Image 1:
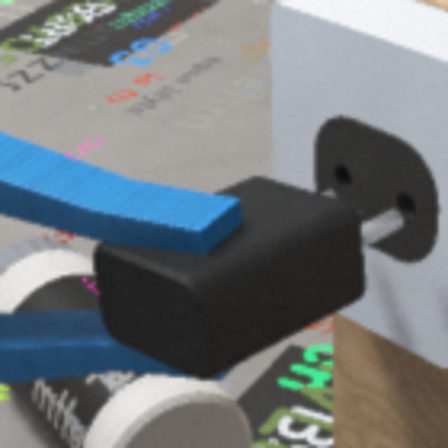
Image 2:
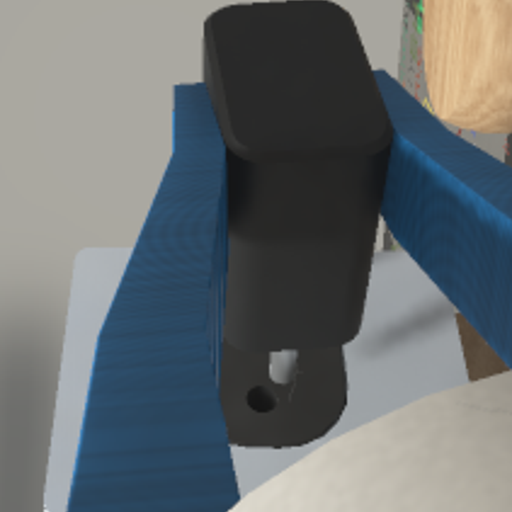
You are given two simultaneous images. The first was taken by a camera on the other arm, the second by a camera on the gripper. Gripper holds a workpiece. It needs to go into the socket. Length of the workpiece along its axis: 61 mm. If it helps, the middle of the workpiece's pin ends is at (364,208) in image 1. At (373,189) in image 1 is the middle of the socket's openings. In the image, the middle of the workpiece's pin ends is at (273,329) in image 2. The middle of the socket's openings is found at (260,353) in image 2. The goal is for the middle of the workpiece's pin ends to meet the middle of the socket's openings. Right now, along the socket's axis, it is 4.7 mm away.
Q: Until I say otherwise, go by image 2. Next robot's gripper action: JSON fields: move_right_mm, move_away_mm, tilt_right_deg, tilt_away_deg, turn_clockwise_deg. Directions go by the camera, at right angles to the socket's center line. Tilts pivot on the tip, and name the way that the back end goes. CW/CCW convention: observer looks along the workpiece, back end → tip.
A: {"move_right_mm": -2.0, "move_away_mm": -2.0, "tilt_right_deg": 0, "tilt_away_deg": 0, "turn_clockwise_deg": 7}
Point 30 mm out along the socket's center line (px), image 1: (273,236)
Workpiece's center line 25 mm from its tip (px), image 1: (280,248)
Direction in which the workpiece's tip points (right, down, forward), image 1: [0.72, -0.39, 0.57]
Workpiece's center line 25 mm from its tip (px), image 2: (280,237)
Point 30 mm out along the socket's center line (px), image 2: (266,244)
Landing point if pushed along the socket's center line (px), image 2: (271,345)
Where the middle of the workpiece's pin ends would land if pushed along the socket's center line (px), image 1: (379,201)
